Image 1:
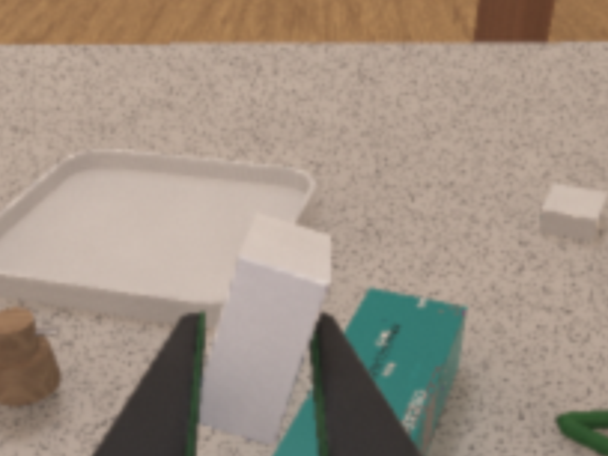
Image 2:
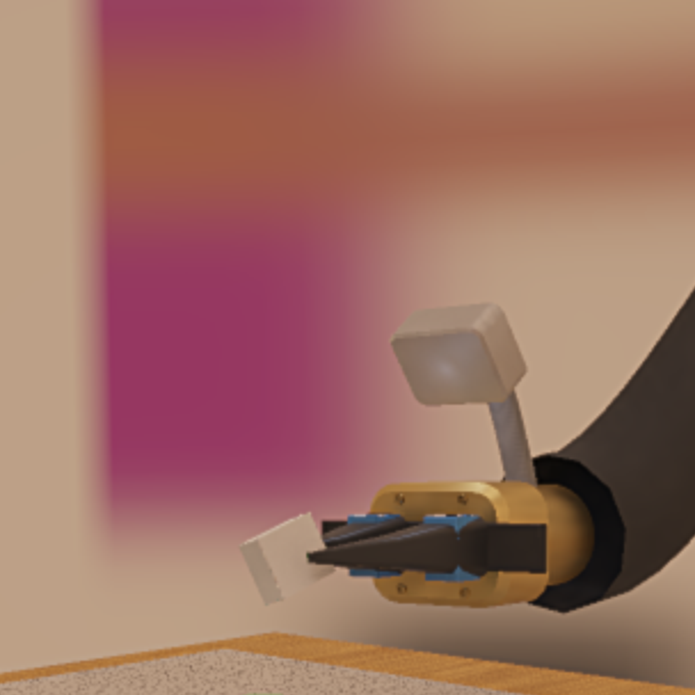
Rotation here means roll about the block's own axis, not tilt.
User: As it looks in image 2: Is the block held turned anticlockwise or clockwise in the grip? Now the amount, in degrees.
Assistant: 17° anticlockwise
